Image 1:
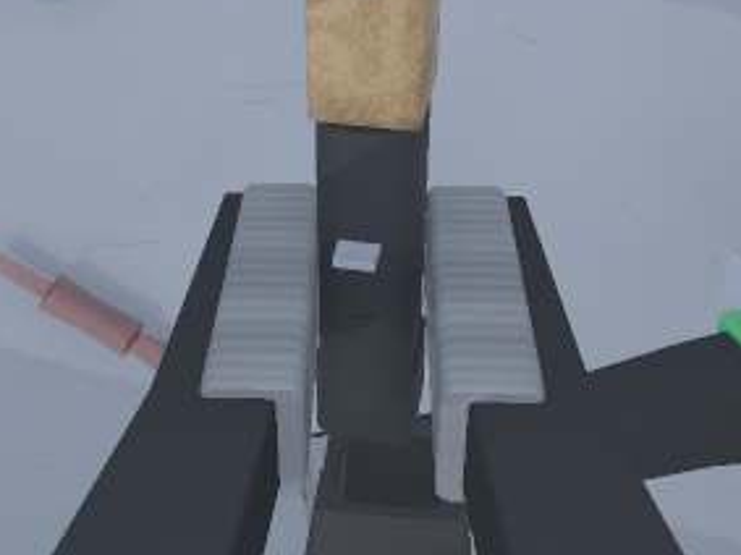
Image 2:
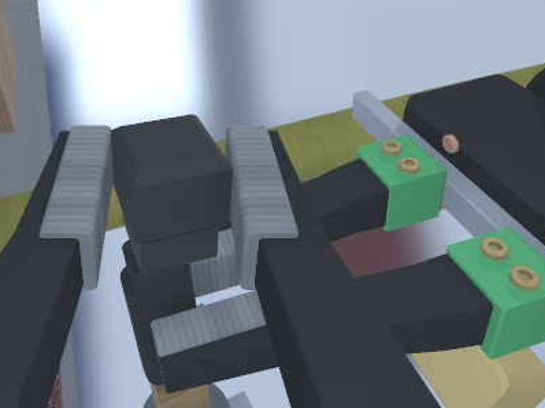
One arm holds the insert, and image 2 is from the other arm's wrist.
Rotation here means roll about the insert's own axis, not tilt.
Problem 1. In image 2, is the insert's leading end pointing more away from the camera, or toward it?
Toward
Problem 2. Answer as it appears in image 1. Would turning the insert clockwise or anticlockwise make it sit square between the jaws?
Anticlockwise
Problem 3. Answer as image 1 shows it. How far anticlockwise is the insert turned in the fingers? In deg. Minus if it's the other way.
-10
